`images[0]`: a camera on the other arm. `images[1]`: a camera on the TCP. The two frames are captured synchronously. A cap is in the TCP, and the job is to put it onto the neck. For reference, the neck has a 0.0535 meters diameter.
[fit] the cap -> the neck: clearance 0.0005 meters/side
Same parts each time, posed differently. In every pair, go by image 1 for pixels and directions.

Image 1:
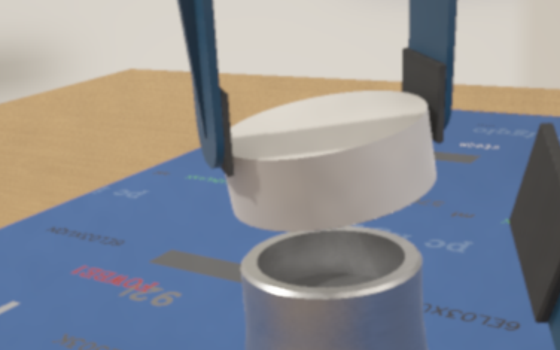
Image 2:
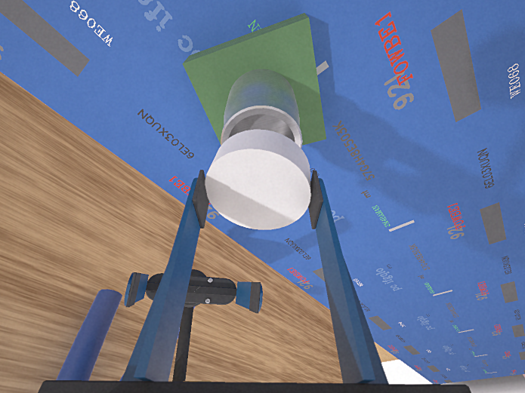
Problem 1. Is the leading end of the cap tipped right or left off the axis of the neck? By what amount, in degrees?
6.9° right

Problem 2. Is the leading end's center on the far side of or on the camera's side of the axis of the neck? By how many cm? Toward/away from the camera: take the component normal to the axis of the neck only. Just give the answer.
0.5 cm to the camera's side

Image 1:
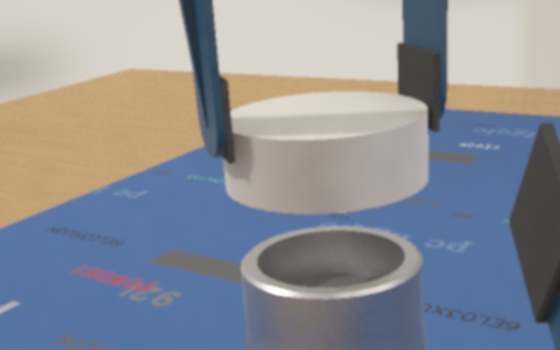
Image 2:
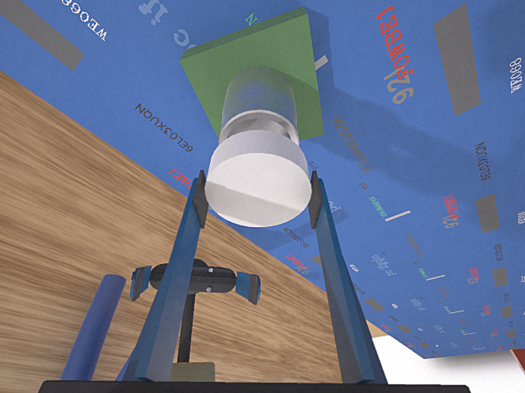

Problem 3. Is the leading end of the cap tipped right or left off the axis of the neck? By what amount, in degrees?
0.0°

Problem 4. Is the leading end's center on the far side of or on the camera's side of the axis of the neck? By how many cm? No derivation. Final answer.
0.0 cm

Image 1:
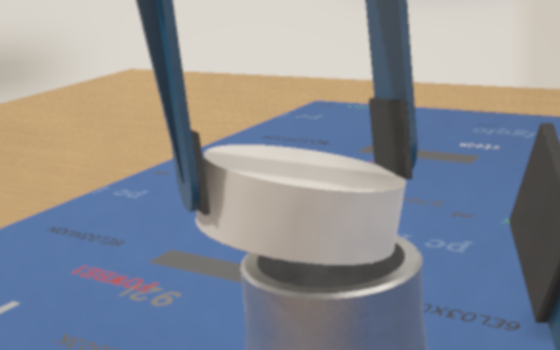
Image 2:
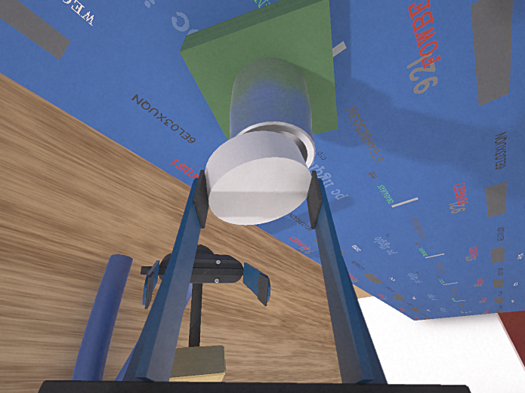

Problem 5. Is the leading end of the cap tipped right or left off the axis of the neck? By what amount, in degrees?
11.7° left

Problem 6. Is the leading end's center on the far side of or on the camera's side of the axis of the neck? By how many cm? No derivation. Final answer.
0.4 cm to the camera's side
